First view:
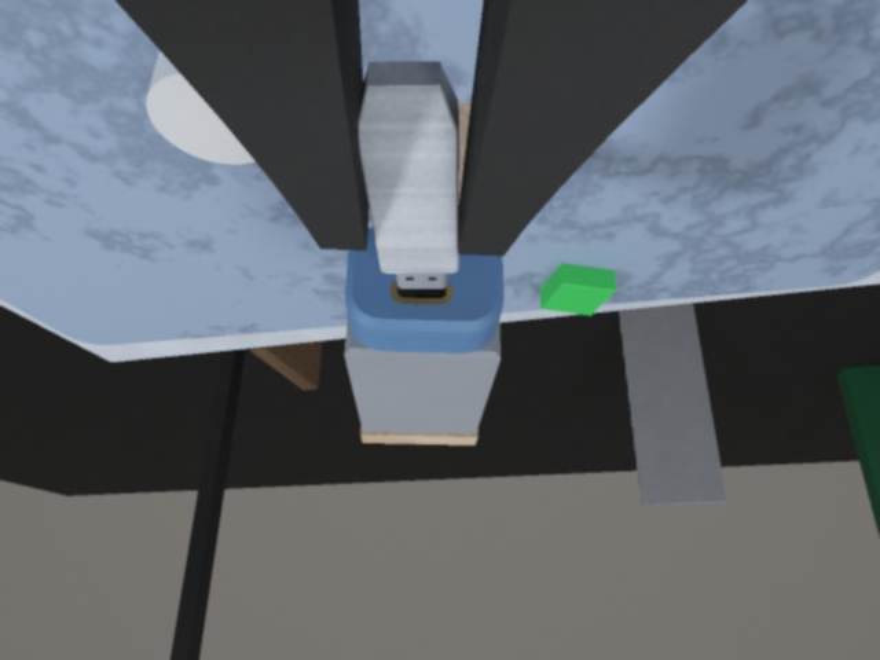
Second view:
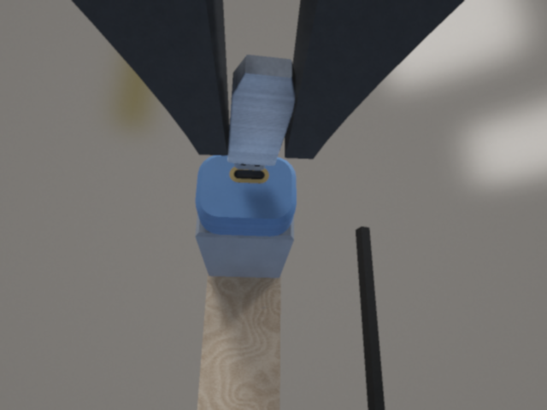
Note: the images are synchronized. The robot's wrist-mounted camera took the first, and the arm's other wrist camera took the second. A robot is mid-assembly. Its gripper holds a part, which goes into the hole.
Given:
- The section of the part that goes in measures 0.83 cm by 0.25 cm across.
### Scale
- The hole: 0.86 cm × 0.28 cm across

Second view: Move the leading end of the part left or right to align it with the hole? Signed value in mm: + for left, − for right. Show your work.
Tip at (249, 165), hole at (249, 174)
Gap along the axis ≈ 3.9 mm
Pushed straight in, it lands at (249, 172)
Its miss has a component of 0.1 px left
Scale that way ≈ 3.61 px/mm
Offset = 0.1 / 3.61 = 0.0 mm
So: 0.0

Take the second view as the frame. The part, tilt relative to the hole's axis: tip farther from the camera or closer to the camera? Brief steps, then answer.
If it were straight, the part would be seen about 28° from end-on
It's seen about 24° from end-on
Its rear end leans 28 - 24 = 4° closer to the camera, so its tip points farther from the camera
So: Farther

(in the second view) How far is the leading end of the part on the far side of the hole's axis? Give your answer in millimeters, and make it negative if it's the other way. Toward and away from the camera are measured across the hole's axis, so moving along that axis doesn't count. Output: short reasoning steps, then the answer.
The second view: tip at (249, 165), hole at (249, 174)
The first view: tip at (422, 283), hole at (421, 291)
Let g be the gap along the axis, d the offset away from the second view's camera, and s the offset to the right in the second view
s ≈ 0.0 mm
In the second view it looks 2.3 mm out along the axis: 0.46 g + 0.89 d = 2.3
In the first view it looks 1.3 mm out along the axis: 0.47 g - 0.88 d - 0.01 s = 1.3
Solving: g = 3.9 mm, d = 0.6 mm
So: 0.6
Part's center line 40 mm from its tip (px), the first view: (405, 87)
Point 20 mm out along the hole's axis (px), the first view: (424, 225)
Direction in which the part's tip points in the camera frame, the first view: [0.02, 0.48, 0.88]
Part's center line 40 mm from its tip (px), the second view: (267, 73)
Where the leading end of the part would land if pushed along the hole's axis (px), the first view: (422, 294)

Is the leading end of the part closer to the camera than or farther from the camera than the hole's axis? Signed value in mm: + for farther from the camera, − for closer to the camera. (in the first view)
-0.6

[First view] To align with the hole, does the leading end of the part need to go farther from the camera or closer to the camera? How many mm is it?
Farther, 0.6 mm

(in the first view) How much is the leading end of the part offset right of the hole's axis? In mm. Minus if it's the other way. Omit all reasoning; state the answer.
0.0

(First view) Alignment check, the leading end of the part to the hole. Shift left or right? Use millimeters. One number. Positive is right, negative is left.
0.0
